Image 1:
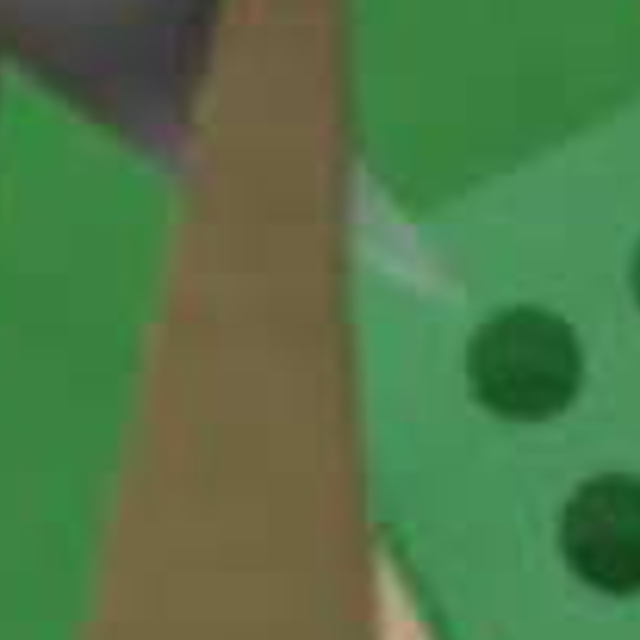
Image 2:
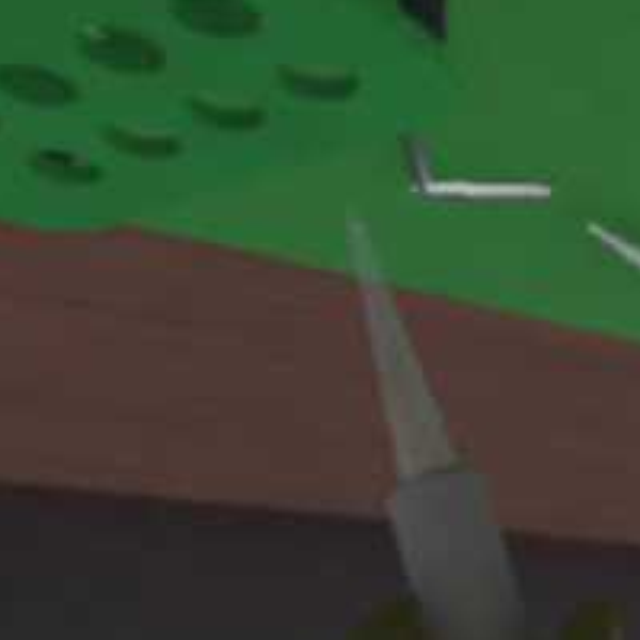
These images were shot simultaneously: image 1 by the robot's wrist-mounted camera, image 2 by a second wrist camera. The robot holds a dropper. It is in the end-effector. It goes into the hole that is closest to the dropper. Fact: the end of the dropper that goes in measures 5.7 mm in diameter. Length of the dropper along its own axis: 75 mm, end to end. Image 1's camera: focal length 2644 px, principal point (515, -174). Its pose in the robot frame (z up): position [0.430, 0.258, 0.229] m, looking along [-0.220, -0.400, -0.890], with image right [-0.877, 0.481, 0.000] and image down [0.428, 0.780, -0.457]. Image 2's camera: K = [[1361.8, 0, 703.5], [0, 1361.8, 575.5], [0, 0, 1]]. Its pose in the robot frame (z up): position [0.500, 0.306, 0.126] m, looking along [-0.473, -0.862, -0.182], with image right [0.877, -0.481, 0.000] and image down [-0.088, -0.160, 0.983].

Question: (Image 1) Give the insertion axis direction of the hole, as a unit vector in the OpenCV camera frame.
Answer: [0.00, 0.46, 0.89]

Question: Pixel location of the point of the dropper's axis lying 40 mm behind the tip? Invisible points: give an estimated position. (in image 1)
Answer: (202, 88)

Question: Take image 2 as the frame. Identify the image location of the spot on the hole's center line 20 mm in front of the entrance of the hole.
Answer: (306, 265)

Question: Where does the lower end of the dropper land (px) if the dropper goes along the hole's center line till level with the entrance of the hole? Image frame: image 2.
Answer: (356, 79)

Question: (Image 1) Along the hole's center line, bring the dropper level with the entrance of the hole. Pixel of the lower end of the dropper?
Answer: (466, 363)

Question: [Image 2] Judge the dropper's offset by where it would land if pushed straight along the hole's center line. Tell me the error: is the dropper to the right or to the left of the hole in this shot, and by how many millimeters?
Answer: To the right, 3.9 millimeters

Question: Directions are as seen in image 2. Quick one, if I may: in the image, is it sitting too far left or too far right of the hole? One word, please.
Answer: right

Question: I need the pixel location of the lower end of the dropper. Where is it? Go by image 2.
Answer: (350, 209)

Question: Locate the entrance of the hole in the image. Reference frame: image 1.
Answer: (525, 363)

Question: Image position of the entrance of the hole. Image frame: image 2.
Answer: (316, 79)

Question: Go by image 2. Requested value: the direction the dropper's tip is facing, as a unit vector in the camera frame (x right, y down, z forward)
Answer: [-0.31, -0.93, 0.18]

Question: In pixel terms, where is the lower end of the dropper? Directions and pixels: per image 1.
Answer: (462, 302)

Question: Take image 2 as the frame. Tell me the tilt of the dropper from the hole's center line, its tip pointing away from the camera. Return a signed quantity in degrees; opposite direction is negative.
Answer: 6

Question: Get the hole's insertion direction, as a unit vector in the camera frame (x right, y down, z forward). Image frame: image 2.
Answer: [0.00, -0.98, 0.18]

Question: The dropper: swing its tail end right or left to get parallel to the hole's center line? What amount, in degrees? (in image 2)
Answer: Left, 17 deg

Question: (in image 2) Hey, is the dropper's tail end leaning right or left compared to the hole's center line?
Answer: Right

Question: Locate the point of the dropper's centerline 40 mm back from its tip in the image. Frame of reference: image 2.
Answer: (463, 583)

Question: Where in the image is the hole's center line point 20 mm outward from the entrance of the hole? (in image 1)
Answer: (526, 274)
